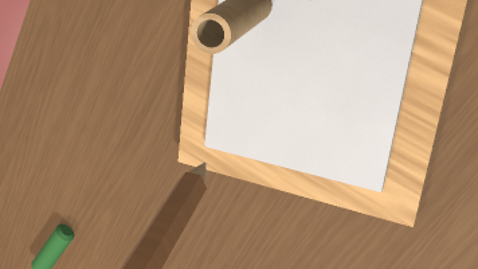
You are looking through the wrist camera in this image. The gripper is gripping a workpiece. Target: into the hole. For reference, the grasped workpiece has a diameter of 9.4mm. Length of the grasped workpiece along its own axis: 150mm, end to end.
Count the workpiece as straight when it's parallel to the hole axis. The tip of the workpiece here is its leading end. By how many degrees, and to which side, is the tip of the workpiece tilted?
7° to the left
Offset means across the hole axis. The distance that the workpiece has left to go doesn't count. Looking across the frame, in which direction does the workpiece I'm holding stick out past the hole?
To the right.
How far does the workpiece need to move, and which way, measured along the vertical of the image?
37.9 mm toward the top
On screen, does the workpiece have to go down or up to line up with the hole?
Up
